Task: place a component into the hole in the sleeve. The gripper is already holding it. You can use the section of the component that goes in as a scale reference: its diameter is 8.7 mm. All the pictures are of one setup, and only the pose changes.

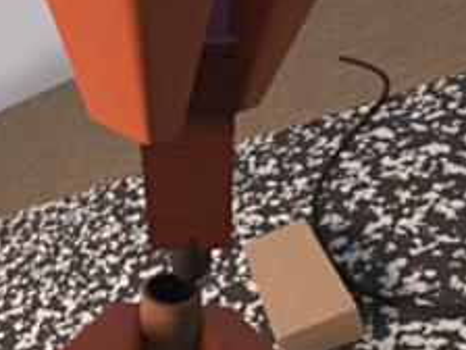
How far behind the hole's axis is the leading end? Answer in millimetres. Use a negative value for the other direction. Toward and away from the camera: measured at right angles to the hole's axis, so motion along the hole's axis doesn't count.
+4.0

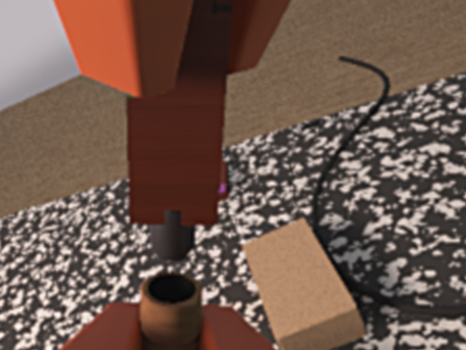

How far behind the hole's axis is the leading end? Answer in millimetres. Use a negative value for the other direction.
0.0

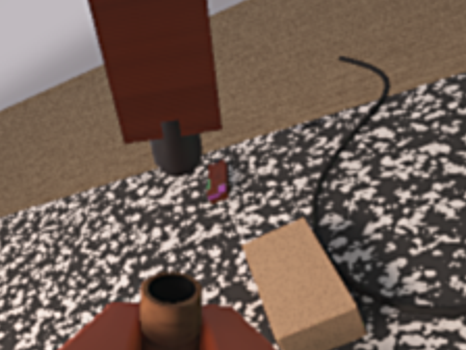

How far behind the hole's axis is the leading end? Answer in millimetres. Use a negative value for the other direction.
-0.9
